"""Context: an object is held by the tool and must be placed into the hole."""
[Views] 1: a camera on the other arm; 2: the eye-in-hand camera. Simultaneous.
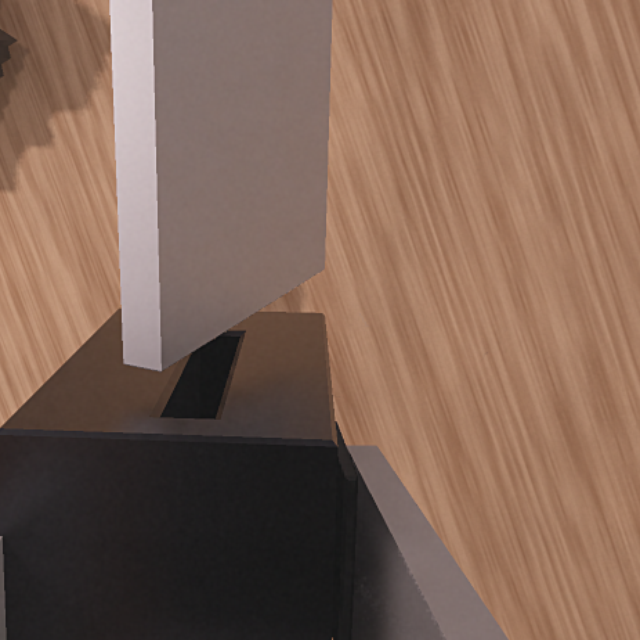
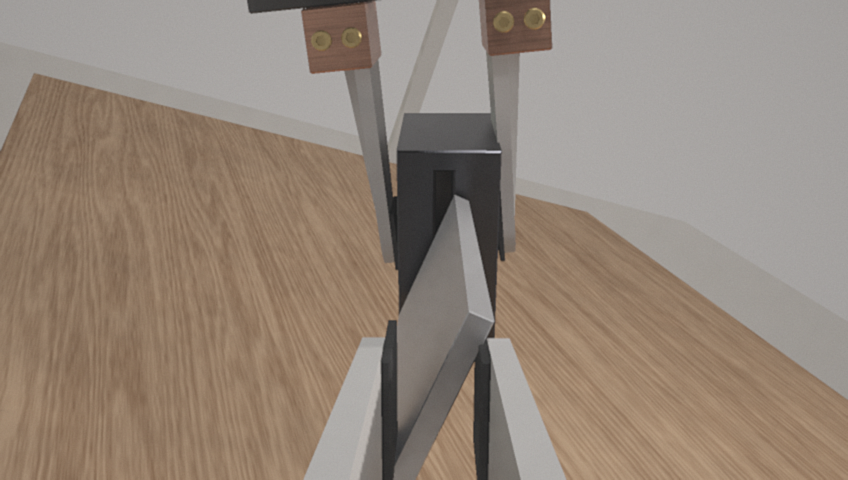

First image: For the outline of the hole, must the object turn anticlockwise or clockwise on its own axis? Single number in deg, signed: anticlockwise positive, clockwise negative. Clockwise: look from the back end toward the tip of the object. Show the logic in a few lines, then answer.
Across its tip, its midline runs from [219, 309] to [254, 314]
Matched to the hole, that would run from [217, 311] to [256, 312]
So it's rolled about 24° clockwise
Answer: 24
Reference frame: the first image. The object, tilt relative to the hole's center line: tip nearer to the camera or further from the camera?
Further
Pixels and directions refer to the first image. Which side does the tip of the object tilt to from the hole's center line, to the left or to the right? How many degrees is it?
1° right
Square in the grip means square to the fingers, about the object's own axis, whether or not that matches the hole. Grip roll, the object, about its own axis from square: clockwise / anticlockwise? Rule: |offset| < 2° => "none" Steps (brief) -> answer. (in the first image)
Across its tip, its midline runs from [219, 309] to [254, 314]
Square in the fingers, that would run from [217, 311] to [256, 312]
So it's rolled about 24° clockwise
Answer: Clockwise
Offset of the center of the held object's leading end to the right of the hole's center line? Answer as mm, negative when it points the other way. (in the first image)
3.3
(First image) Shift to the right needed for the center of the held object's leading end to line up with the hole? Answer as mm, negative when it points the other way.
-3.3
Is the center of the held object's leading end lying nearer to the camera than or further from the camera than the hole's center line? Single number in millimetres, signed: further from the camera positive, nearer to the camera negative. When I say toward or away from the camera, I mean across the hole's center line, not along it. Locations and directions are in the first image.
4.1
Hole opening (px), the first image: [205, 366]
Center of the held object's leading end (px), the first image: [237, 311]
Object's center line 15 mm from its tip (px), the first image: [237, 174]
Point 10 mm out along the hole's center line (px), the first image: [206, 272]
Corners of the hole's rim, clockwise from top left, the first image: [200, 330], [240, 331], [213, 417], [157, 415]
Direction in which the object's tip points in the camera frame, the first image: [0.01, 0.94, 0.33]
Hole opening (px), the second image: [443, 238]
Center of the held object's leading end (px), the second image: [433, 259]
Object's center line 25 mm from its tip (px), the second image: [432, 285]
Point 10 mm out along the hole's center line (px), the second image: [443, 251]
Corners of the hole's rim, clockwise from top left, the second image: [435, 172], [453, 172], [451, 300], [434, 300]
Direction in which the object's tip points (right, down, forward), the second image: [0.02, -0.23, 0.97]
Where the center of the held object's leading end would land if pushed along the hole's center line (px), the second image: [433, 252]
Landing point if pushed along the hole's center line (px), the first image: [236, 358]
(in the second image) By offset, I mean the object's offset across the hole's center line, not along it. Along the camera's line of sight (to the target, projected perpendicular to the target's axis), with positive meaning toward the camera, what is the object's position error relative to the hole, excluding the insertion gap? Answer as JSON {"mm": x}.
{"mm": -4.3}
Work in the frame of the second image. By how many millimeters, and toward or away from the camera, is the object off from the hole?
4.3 mm away from the camera.
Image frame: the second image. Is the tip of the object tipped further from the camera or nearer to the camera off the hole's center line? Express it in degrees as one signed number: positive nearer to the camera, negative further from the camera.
-8
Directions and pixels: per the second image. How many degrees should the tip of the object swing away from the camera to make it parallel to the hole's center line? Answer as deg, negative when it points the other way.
-8
